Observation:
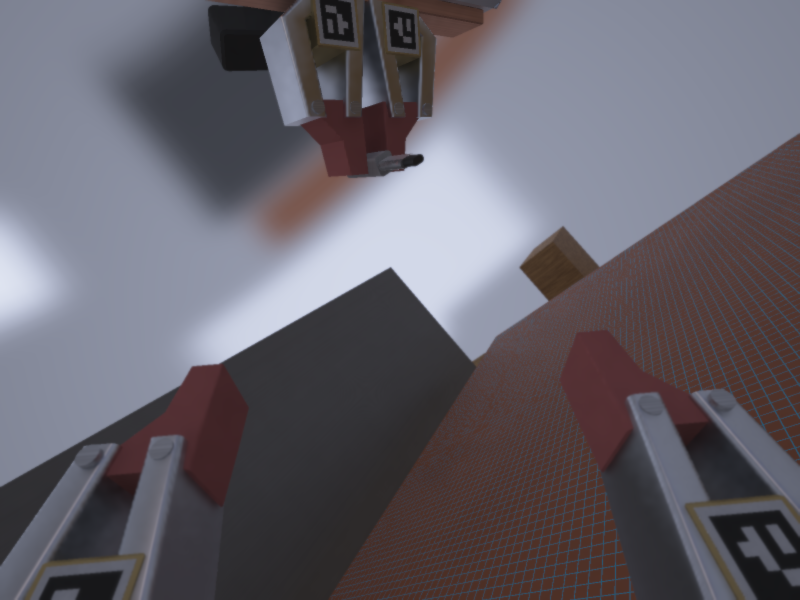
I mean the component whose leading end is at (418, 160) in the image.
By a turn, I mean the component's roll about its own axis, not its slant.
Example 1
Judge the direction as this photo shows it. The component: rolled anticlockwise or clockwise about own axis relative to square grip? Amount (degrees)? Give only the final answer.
Anticlockwise, 23°
